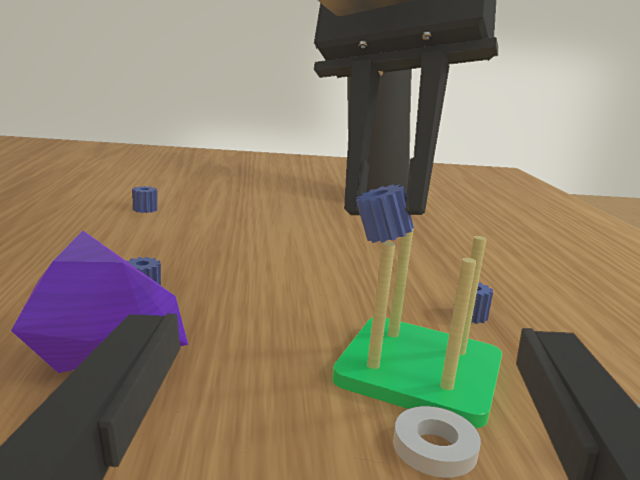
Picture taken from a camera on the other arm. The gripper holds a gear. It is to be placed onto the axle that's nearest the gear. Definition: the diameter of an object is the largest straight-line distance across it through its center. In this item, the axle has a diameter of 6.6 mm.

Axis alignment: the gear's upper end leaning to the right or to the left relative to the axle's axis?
left
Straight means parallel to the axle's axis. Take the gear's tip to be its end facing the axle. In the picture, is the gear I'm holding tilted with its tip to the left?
No
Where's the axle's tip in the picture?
(388, 243)
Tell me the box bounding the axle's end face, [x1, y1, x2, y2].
[382, 241, 395, 246]
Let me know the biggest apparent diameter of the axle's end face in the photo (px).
13
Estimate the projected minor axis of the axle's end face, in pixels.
4
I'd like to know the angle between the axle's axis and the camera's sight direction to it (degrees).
71.4
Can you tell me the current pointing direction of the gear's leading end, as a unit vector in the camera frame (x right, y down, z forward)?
[0.28, 0.92, 0.27]
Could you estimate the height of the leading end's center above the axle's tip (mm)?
6
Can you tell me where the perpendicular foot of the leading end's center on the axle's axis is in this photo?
(389, 233)
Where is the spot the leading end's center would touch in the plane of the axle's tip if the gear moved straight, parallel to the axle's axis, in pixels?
(388, 244)
